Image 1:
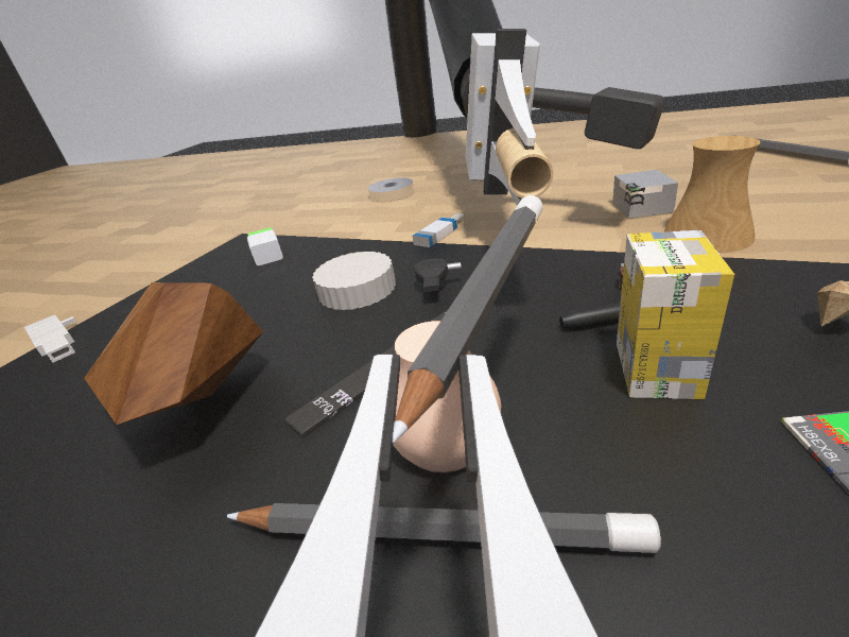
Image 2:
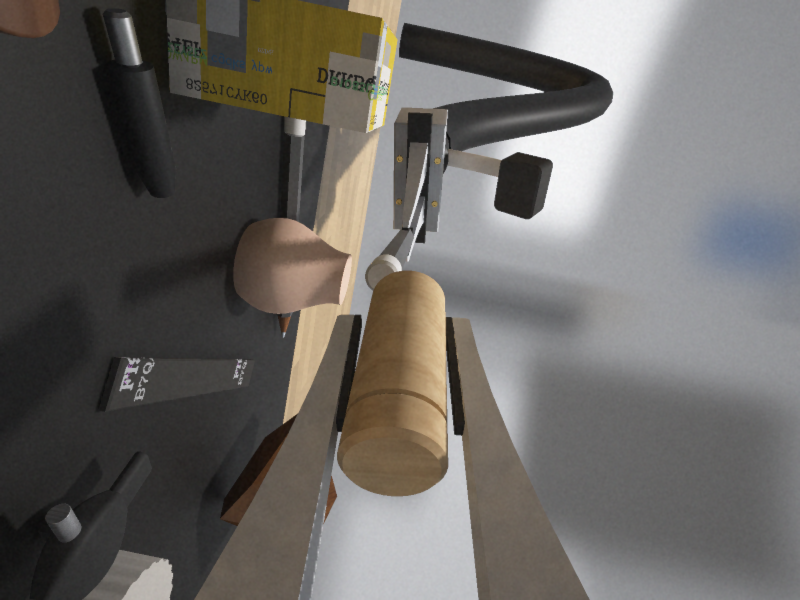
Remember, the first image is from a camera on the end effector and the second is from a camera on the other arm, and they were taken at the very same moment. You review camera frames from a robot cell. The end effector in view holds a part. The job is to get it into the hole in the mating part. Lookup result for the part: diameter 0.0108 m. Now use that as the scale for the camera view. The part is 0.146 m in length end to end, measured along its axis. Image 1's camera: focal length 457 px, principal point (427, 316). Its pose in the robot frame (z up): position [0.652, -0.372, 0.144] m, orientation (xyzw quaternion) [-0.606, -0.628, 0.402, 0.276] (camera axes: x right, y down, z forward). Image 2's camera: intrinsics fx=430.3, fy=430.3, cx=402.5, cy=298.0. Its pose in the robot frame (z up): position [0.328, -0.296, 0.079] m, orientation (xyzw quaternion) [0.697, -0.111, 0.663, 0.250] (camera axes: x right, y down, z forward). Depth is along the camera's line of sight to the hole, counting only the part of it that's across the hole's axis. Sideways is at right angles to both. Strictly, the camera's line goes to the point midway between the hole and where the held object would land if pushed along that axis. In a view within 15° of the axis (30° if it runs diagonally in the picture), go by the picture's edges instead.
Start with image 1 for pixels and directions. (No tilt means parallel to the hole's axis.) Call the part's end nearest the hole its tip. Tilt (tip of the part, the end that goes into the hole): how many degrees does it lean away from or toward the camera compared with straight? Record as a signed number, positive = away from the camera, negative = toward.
12°

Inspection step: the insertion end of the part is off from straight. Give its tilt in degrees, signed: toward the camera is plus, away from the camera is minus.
-12°

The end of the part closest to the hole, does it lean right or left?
It leans right.

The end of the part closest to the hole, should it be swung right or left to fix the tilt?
It should be swung left.

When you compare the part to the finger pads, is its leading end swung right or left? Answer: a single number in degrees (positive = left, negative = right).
-21

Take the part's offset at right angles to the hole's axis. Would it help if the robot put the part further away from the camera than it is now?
No

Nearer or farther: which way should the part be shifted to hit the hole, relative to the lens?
Nearer
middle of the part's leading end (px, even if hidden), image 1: (531, 206)
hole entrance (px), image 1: (530, 177)
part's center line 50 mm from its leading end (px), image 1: (504, 251)
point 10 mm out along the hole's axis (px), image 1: (534, 184)
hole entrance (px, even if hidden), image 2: (408, 301)
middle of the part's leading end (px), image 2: (381, 277)
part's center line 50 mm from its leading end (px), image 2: (394, 255)
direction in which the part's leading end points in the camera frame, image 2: [-0.06, 0.24, -0.97]
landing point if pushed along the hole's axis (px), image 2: (376, 302)
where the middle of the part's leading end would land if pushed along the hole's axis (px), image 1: (526, 196)
